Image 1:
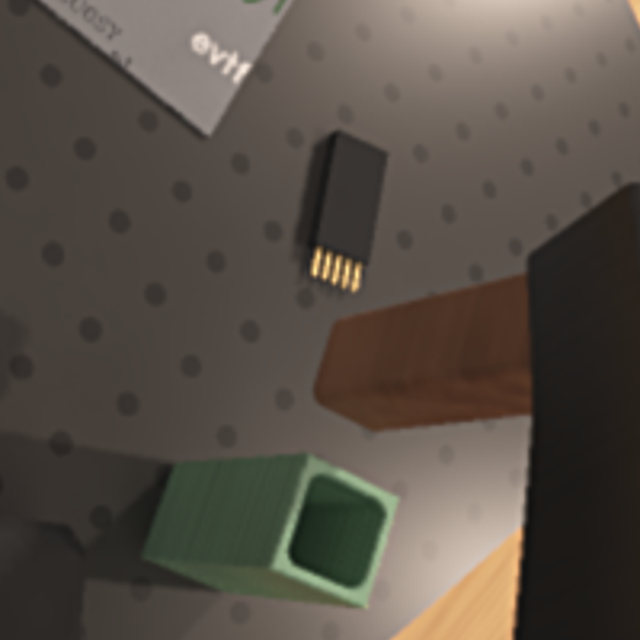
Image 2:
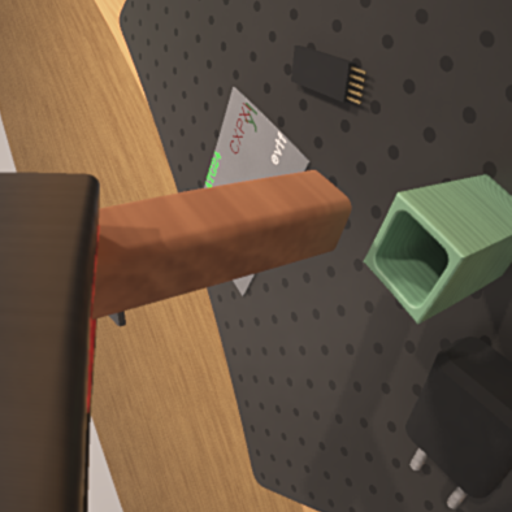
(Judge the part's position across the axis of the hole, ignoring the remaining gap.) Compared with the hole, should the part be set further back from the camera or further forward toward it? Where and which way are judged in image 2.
Further forward

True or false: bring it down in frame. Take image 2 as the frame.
True

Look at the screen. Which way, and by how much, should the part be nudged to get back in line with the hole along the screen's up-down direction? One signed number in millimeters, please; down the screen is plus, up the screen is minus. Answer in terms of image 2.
+15 mm
